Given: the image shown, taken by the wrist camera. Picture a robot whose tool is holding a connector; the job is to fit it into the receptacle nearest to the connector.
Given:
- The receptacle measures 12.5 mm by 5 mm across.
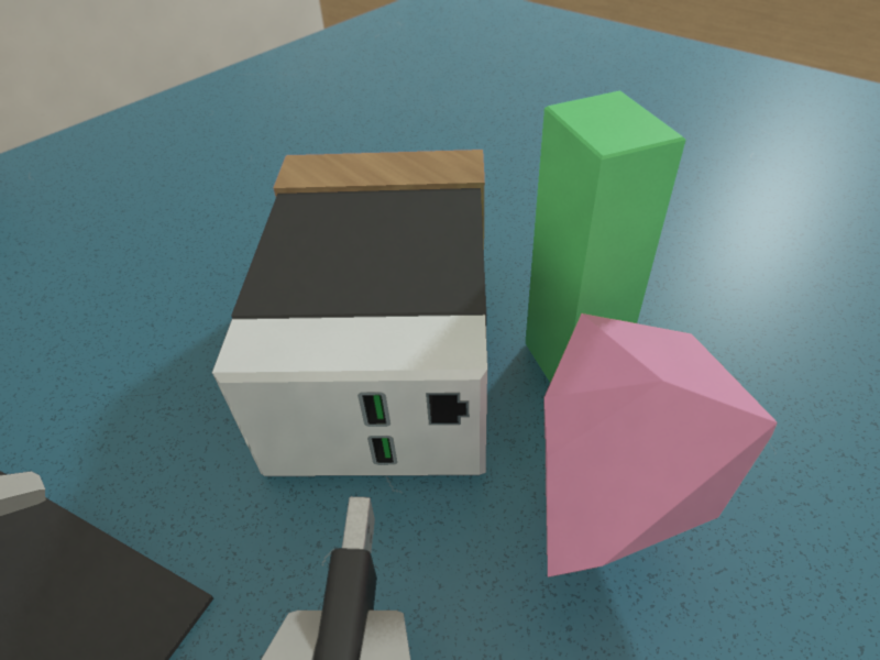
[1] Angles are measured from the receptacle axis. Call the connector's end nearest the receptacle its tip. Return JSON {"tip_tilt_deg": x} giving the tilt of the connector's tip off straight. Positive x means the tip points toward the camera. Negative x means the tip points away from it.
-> {"tip_tilt_deg": 4.9}

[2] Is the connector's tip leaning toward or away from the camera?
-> It's leaning toward the camera.

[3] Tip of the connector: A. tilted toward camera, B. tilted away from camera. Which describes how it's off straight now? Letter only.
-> A
